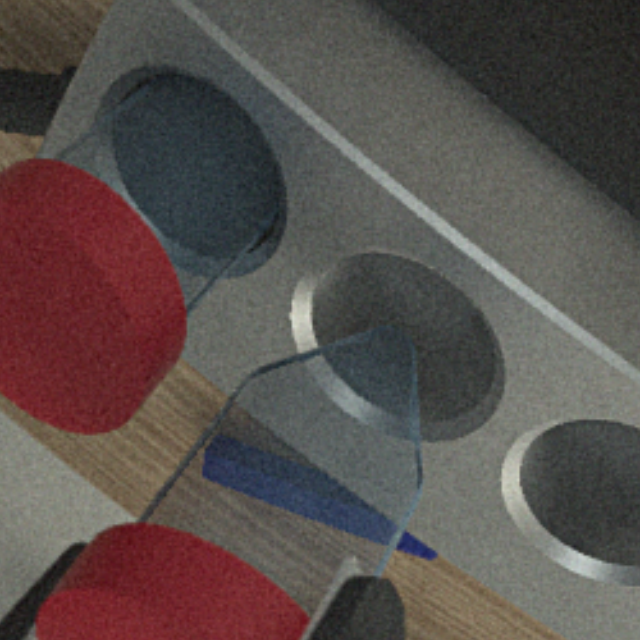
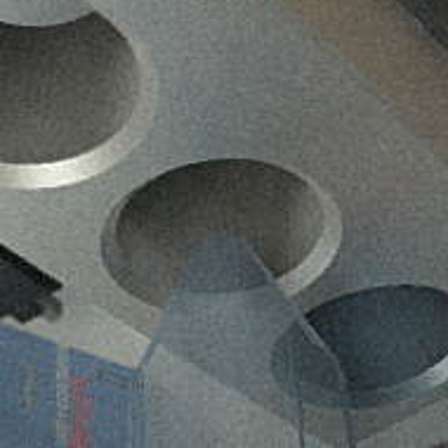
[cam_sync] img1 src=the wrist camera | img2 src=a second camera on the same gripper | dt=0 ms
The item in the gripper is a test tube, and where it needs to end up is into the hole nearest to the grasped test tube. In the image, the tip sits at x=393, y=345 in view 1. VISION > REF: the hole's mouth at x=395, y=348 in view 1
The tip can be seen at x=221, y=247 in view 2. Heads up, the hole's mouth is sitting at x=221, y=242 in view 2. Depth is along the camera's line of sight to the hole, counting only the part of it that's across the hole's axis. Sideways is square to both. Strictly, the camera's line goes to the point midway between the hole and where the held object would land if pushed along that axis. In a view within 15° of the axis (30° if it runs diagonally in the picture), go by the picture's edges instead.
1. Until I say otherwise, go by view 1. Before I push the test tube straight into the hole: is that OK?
Yes. It's lined up and straight, so guide it straight in.
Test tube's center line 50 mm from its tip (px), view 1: x=225, y=609
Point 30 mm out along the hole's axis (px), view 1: x=303, y=494
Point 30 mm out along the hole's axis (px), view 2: x=241, y=444
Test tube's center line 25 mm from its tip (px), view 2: x=237, y=412
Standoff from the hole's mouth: 0.2 mm
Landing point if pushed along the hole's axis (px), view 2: x=221, y=246
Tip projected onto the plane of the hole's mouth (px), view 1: x=393, y=344
